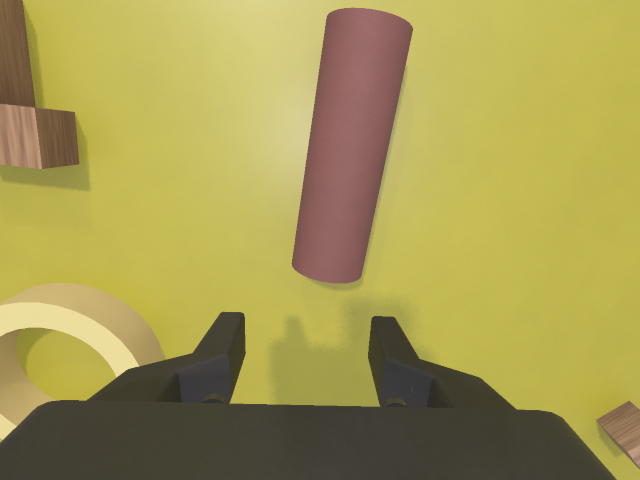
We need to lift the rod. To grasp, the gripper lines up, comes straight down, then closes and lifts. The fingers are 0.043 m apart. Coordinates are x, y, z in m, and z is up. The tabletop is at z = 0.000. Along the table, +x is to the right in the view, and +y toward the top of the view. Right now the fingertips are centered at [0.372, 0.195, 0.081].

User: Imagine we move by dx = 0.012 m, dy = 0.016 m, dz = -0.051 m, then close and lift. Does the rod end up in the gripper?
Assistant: No.

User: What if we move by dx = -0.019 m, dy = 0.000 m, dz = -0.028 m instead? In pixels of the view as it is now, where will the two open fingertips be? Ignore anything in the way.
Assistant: [214, 298] and [315, 301]

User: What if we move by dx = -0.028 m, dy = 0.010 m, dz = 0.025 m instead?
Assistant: [118, 354] and [282, 358]

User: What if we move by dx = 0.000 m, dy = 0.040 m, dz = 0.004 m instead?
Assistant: [233, 226] and [377, 231]

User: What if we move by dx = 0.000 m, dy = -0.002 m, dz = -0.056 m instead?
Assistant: [267, 274] and [352, 277]

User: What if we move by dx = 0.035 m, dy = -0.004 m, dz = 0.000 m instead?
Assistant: [346, 344] and [467, 347]

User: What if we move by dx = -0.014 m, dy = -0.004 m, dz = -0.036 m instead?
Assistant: [230, 297] and [325, 300]

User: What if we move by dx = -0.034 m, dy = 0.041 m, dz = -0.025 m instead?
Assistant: [160, 202] and [274, 207]

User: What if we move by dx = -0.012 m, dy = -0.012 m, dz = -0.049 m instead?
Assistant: [241, 299] and [328, 301]
